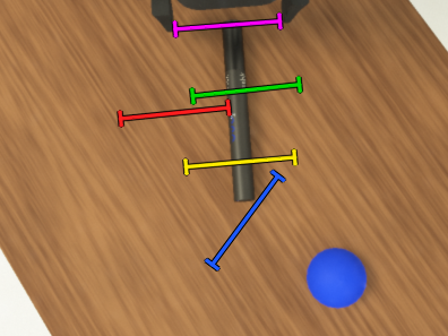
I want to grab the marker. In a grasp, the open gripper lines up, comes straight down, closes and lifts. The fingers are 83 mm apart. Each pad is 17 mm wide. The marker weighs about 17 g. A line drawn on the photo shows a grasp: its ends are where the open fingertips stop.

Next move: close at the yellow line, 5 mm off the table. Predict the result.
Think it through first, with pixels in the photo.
Open fingertips: [186, 166] and [294, 157]
Way in: clear.
The fingers overlap it by 11 mm from their tips.
Width at the pads: 15 mm
Once gripped, the pads press on it head-on.
Weight: about 17 g
Center of mass: [237, 109], 41 mm horizontally from the middle of where it's gripped
The pads can hold that.
Answer: It's held firmly, and lifts cleanly.
